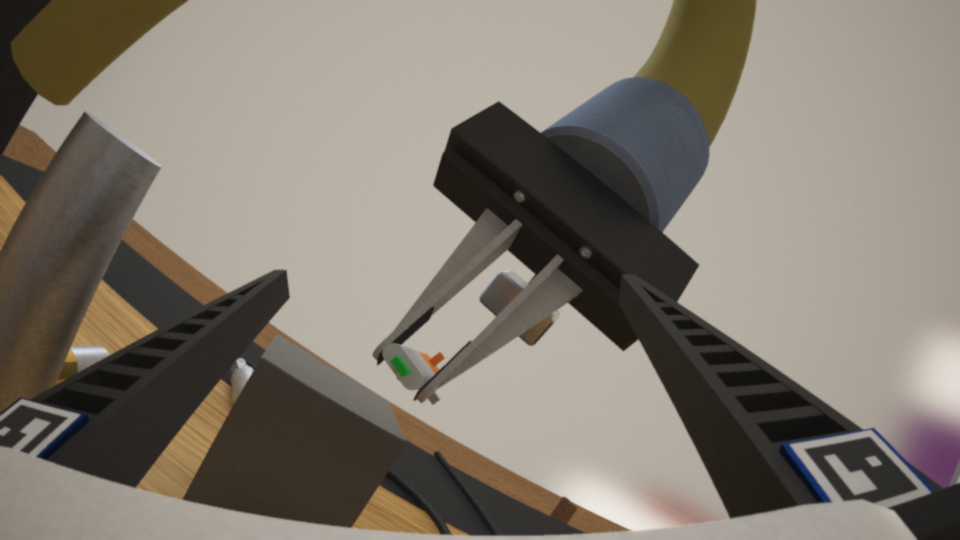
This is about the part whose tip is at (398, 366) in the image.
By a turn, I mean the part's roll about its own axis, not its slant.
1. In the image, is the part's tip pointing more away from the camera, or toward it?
toward

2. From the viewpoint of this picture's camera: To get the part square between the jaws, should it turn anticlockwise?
yes

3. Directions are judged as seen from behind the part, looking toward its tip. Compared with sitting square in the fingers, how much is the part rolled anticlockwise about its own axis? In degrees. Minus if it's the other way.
10
